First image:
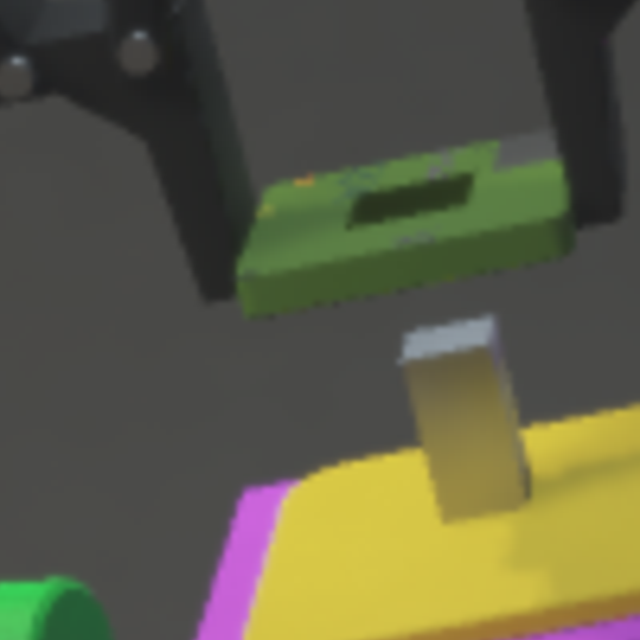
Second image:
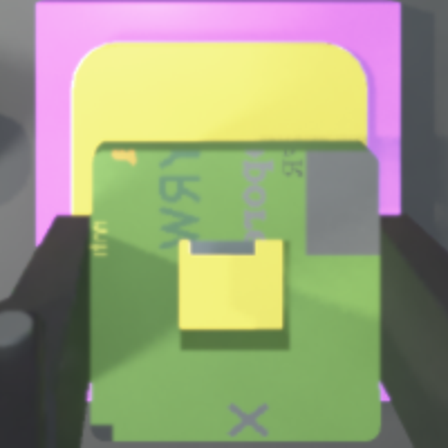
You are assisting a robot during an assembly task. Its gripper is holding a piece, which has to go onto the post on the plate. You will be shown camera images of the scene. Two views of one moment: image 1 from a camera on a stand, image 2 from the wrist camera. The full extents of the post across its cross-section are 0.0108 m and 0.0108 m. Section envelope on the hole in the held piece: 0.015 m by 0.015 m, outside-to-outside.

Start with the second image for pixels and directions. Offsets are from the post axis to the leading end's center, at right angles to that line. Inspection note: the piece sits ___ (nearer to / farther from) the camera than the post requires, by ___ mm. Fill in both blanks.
Farther from, 1.7 mm

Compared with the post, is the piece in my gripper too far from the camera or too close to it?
It's too far from the camera.

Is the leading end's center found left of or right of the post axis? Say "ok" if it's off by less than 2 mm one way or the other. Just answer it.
ok

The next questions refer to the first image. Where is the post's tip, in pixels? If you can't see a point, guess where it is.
(448, 338)

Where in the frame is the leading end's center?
(420, 240)

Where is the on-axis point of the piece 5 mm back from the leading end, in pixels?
(411, 201)

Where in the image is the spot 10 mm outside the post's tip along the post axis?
(429, 261)

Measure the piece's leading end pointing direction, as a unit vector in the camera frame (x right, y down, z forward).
[0.21, 0.92, 0.32]

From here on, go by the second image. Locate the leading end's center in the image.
(230, 275)

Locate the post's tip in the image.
(222, 222)

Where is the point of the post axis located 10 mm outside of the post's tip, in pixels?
(229, 252)

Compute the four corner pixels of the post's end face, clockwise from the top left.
(190, 190), (255, 190), (255, 255), (190, 255)

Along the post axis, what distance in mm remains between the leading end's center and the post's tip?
13.2 mm

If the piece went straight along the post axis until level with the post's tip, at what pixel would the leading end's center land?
(221, 233)

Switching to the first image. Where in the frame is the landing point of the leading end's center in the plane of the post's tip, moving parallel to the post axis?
(445, 343)
